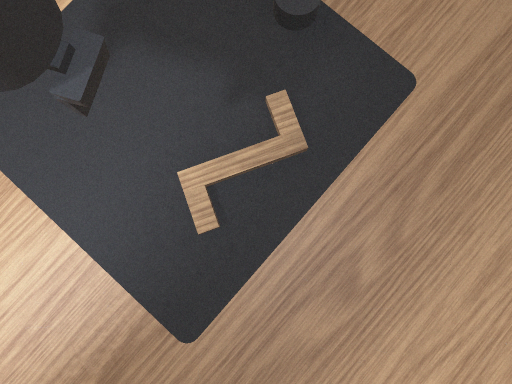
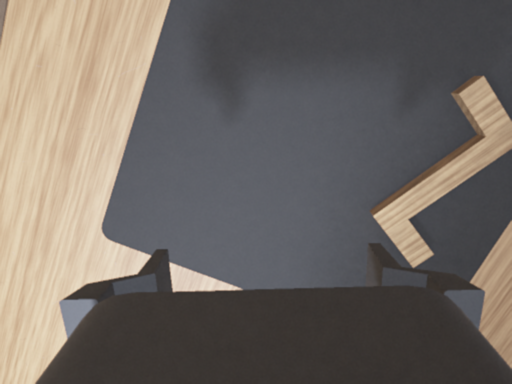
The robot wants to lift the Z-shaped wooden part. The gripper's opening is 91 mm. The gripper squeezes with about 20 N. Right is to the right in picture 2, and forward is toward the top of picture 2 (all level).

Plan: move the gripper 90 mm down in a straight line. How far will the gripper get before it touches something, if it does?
All the way
